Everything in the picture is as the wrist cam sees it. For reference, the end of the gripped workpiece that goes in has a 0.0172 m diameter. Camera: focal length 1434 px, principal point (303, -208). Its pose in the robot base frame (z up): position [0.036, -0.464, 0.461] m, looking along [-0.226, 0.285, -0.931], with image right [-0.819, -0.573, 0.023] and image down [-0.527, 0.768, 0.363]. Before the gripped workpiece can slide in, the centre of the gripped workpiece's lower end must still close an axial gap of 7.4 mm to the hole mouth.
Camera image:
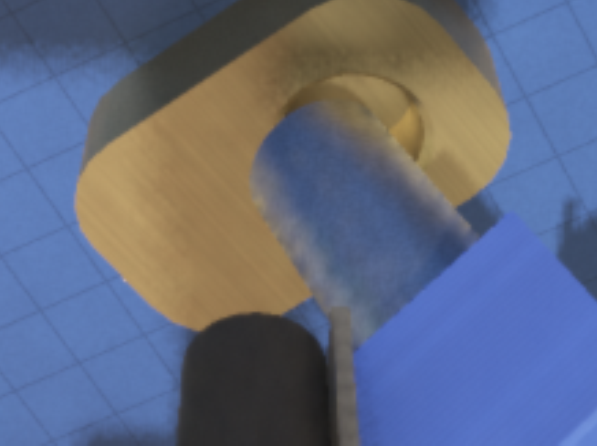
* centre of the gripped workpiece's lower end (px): (319, 165)
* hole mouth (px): (352, 142)
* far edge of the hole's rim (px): (357, 202)
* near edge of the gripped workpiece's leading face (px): (314, 102)
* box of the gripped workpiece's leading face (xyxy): [249, 99, 385, 230]
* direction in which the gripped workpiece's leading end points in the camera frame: [-0.39, -0.32, 0.86]
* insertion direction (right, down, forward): [-0.02, -0.36, 0.93]
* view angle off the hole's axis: 35 deg
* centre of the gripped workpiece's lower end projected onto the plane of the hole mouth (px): (316, 127)
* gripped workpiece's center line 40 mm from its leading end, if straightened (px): (334, 436)
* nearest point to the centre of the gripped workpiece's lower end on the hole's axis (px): (356, 180)

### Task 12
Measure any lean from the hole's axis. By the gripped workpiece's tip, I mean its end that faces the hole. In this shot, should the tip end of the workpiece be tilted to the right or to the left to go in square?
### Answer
It should be tilted to the right.

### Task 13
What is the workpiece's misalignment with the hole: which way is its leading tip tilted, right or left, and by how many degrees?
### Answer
Left, 22 degrees

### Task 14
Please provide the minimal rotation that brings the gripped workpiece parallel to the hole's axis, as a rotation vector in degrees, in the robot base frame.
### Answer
[-13, 17, 0]

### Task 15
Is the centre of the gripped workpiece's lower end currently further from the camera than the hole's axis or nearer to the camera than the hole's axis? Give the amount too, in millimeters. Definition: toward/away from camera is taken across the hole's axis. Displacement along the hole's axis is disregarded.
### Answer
nearer, 2 mm

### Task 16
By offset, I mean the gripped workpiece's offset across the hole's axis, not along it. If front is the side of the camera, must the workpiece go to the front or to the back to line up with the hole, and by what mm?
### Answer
To the back, 2 mm.

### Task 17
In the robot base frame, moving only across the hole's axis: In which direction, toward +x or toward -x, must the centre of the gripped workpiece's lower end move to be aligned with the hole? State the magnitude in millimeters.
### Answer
-x, 5 mm

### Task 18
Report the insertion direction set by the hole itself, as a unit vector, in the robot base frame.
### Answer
[0.00, 0.00, -1.00]

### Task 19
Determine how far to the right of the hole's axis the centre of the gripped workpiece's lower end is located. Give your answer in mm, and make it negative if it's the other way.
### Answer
-4
